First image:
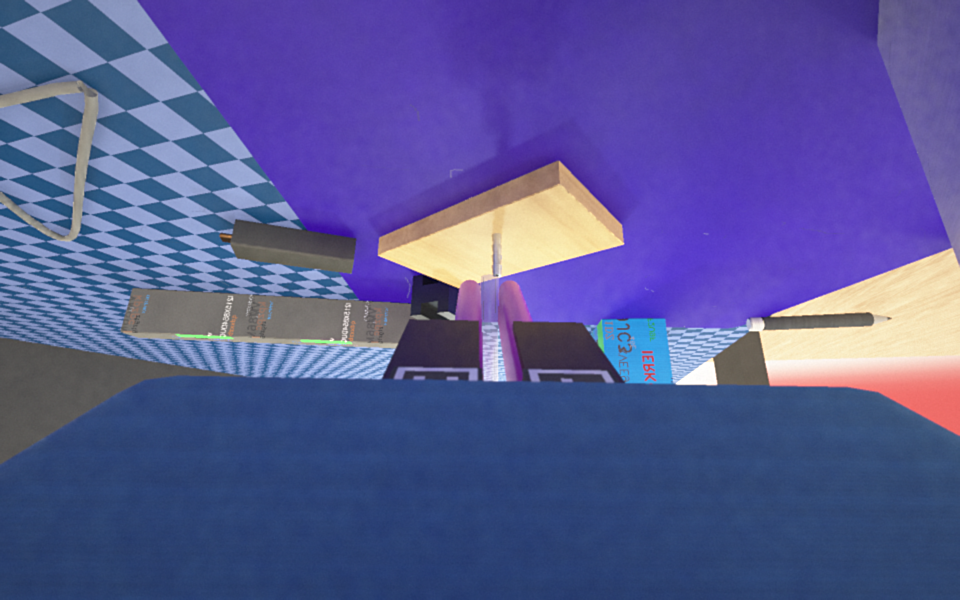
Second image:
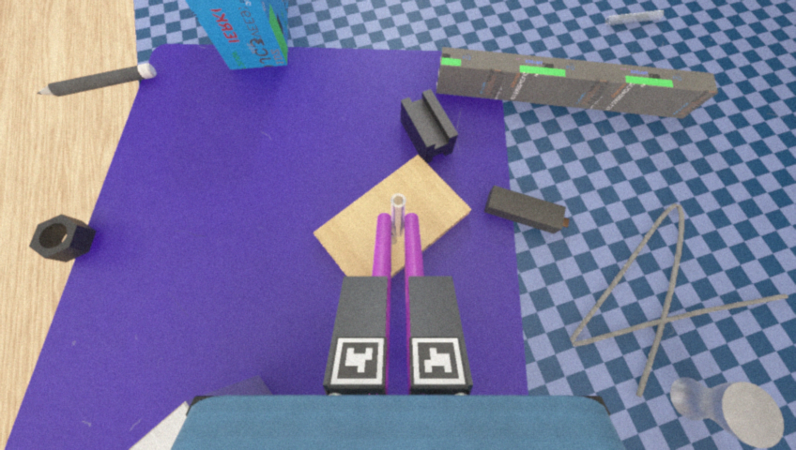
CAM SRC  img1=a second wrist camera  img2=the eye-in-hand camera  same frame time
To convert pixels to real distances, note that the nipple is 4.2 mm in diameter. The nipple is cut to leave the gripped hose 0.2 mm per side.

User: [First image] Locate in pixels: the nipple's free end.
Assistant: (496, 275)
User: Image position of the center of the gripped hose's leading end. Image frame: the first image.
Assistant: (489, 277)
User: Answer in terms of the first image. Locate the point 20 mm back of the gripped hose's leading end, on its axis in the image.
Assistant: (488, 327)
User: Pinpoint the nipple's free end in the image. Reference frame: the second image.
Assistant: (393, 233)
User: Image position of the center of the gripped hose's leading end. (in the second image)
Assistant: (397, 231)
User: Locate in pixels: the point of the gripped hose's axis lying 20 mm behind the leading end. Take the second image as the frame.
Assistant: (398, 221)
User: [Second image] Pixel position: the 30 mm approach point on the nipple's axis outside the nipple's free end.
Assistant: (392, 216)
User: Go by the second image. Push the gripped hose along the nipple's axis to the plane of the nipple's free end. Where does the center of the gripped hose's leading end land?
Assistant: (397, 231)
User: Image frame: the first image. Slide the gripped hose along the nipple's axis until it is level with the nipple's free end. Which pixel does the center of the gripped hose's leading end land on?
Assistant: (489, 276)
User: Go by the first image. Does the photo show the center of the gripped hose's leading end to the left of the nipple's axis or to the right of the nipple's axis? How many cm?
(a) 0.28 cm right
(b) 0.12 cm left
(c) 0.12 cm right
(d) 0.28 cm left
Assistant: d
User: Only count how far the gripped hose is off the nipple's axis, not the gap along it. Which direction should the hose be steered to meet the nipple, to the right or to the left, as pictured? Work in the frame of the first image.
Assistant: It should be steered to the right.
